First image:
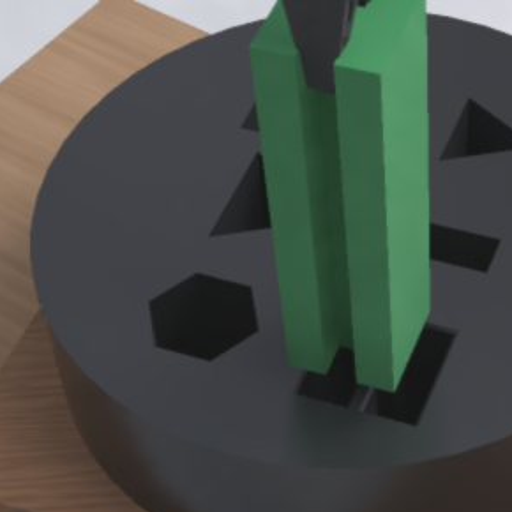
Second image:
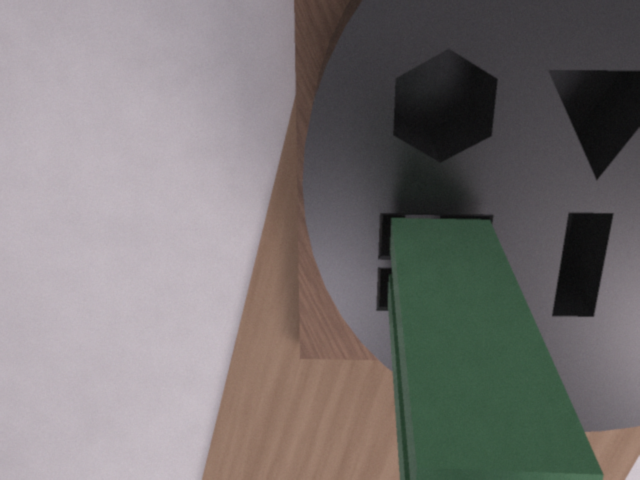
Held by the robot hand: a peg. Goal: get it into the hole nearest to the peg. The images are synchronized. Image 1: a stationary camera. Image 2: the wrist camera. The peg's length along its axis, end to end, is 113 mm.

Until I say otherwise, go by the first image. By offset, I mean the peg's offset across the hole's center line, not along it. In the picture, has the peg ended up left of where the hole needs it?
Yes

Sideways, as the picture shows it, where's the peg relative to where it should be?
Too far left

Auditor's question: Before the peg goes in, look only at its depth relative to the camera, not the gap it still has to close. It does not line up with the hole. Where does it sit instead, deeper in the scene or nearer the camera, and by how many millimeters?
Deeper in the scene, 1.9 mm
